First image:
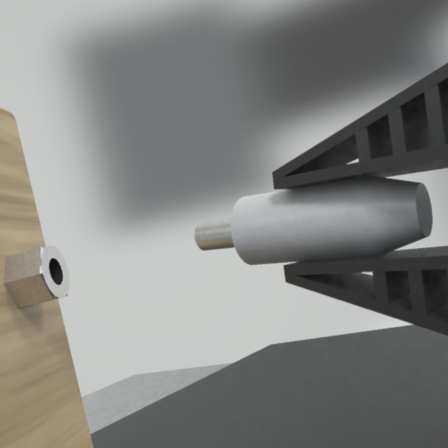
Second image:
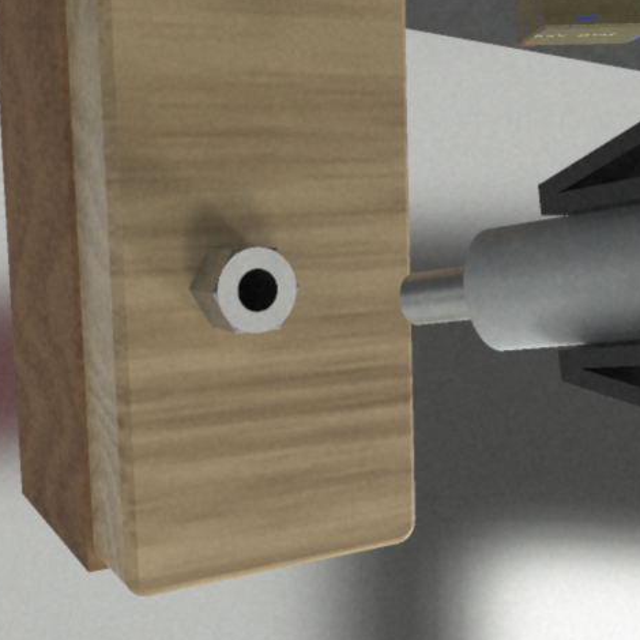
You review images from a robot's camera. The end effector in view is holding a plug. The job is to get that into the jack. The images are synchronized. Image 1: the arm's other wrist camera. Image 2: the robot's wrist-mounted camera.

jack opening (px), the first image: [55, 271]
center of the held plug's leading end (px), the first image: [199, 236]
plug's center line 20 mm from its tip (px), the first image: [295, 225]
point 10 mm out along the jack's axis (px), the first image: [97, 260]
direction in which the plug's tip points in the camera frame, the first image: [-0.76, 0.10, 0.64]
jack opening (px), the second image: [257, 290]
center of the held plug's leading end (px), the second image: [408, 299]
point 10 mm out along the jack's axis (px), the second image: [290, 295]
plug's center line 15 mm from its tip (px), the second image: [532, 284]
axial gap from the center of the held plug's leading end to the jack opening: 32.9 mm
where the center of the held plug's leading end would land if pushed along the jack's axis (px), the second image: [278, 280]
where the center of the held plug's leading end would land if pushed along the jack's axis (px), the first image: [50, 277]

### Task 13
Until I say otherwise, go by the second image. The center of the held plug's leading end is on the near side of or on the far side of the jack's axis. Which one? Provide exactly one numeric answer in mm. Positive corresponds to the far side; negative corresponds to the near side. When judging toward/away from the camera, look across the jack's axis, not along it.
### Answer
2.9

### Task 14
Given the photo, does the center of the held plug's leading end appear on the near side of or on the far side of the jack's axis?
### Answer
far side

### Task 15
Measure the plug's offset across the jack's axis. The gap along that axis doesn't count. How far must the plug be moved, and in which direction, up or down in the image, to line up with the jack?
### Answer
1.8 mm down

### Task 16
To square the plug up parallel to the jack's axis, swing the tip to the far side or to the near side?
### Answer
far side

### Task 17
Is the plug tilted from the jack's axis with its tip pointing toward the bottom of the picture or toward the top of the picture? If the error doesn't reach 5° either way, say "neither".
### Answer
down

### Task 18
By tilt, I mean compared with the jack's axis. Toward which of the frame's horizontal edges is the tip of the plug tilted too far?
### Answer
Toward the bottom edge

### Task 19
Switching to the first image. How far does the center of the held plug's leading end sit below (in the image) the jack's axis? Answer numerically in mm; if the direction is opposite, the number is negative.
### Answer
0.9

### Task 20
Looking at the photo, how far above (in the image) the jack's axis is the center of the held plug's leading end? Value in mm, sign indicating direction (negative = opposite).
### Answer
-0.9

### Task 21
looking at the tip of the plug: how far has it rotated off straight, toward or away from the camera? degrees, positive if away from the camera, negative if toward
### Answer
+23.3°

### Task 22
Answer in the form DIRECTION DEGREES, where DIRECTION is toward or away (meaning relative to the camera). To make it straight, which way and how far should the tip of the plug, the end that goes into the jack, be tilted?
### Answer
toward 23.3
